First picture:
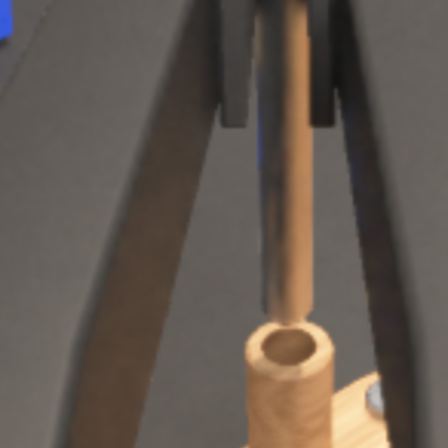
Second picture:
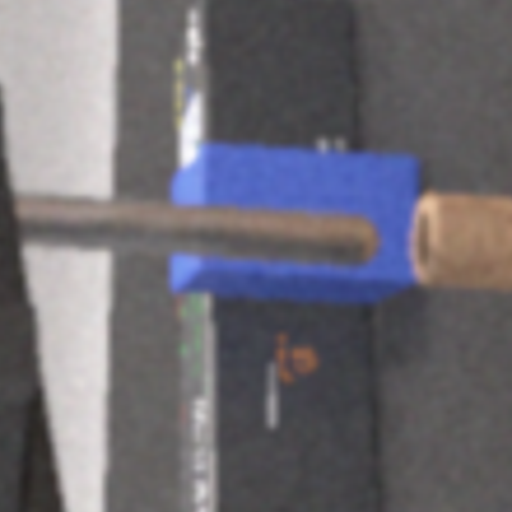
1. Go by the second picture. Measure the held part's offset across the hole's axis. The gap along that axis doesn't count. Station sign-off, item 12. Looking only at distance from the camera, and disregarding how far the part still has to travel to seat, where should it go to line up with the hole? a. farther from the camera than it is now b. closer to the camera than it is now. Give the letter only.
a

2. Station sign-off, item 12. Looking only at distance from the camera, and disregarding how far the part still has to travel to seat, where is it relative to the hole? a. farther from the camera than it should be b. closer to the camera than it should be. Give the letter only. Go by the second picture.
b

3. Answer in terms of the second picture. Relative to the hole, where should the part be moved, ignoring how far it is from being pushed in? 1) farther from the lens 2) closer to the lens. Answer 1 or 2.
1
